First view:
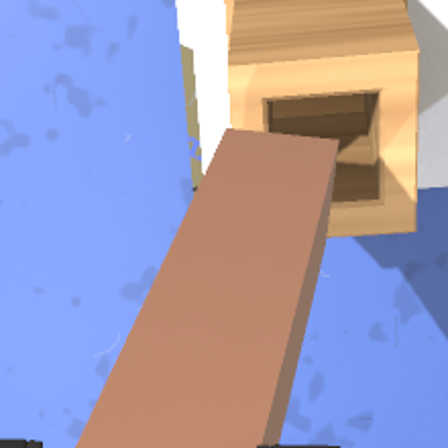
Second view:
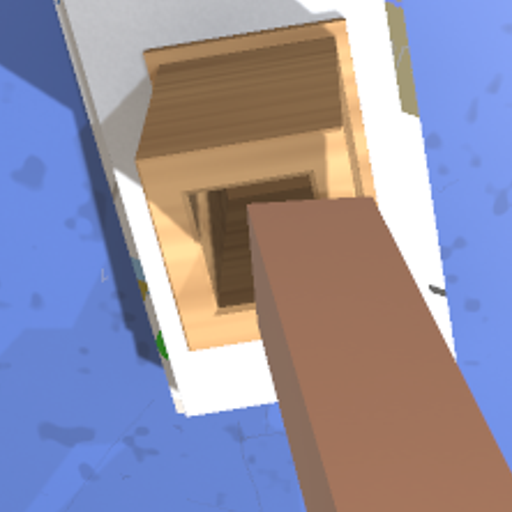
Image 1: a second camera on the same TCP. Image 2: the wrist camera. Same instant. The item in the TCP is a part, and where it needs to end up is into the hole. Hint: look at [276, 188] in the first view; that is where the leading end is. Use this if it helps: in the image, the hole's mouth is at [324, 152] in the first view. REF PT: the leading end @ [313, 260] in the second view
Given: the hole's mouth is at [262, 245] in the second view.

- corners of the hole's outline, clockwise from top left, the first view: [267, 102], [380, 93], [380, 201], [272, 208]
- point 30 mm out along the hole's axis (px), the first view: [331, 231]
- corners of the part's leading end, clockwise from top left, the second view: [246, 204], [372, 195], [376, 313], [257, 323]
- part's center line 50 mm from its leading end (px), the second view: [378, 437]
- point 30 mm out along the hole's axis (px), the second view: [258, 340]
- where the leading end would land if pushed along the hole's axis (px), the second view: [312, 230]
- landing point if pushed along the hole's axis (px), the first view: [276, 162]
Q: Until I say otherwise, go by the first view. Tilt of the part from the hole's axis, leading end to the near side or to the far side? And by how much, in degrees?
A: 0°
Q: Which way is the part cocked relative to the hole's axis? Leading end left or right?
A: right
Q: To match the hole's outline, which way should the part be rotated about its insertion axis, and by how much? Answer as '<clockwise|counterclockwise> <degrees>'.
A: counterclockwise 8
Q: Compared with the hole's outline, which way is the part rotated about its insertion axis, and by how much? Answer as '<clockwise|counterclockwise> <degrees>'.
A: clockwise 8
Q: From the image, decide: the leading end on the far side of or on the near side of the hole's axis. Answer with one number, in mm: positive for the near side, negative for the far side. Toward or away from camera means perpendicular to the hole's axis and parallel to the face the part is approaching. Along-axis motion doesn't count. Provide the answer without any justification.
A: -1
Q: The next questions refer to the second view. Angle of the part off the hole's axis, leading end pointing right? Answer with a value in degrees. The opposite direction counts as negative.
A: -7
